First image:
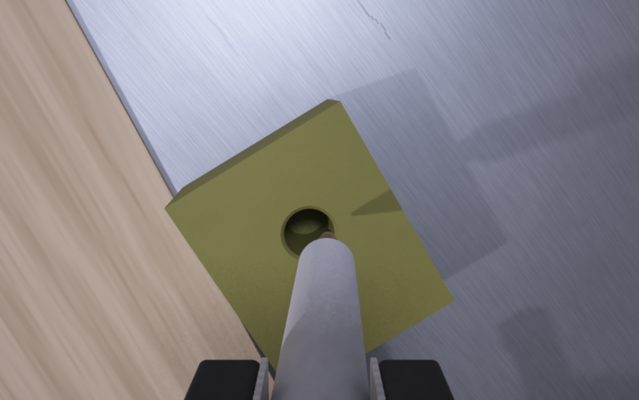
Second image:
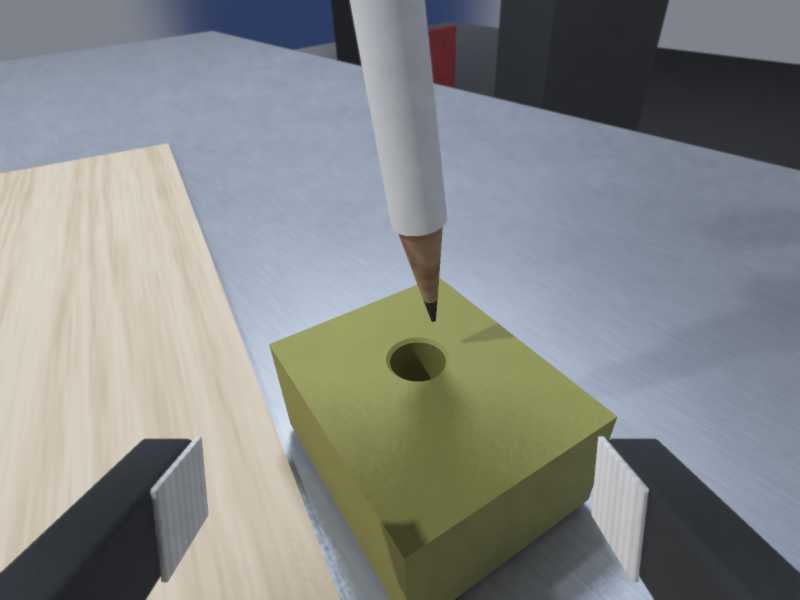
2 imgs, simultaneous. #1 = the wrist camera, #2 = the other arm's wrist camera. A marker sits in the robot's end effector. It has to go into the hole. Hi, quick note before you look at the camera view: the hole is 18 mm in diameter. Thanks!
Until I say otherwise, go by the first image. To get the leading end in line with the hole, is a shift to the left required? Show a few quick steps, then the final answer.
Leading end at (328, 231), hole at (309, 234)
Gap along the axis ≈ 12.1 mm
Pushed straight in, it lands at (324, 222)
Its miss has a component of 18.0 px to the right
Scale that way ≈ 2.84 px/mm
Offset = 18.0 / 2.84 = 6.3 mm
Answer: Yes

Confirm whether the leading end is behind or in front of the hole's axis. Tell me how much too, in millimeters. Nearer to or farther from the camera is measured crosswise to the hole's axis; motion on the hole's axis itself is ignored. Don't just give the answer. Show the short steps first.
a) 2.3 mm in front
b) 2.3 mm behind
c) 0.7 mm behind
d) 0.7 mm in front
The first image: leading end at (328, 231), hole at (309, 234)
The second image: leading end at (433, 320), hole at (417, 358)
Let g be the gap along the axis, d the offset away from the first image's camera, and s the offset to the right in the first image
s ≈ 6.3 mm
In the first image it looks 0.7 mm out along the axis: 0.27 g + 0.96 d - 0.06 s = 0.7
In the second image it looks 11.7 mm out along the axis: 0.72 g - 0.65 d + 0.24 s = 11.7
Solving: g = 12.1 mm, d = -2.3 mm
Answer: a

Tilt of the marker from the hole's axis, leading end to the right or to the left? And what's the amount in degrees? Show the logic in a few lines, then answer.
Leading end at (328, 231)
50 mm back along its center line: (325, 284)
If it were straight, that would be at (349, 283)
The difference has a component of 22.8 px to the left
At about 4.13 px/mm, that's 22.8 / 4.13 = 5.5 mm
Its back end leans asin(5.5 / 50) = 6° that way, so its leading end points to the right
Answer: 6° right
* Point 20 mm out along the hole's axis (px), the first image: (313, 250)
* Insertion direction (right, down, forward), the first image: [-0.09, -0.20, 0.98]
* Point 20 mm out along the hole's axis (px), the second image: (416, 309)
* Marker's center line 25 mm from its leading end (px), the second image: (423, 252)
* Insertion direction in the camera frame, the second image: [0.04, 0.80, 0.60]
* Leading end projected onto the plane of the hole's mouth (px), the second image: (433, 348)

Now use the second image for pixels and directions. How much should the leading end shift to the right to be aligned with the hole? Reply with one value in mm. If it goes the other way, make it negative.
-5.1

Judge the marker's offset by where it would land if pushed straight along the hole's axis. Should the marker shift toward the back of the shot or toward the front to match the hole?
Toward the front

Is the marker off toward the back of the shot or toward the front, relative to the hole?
Toward the back
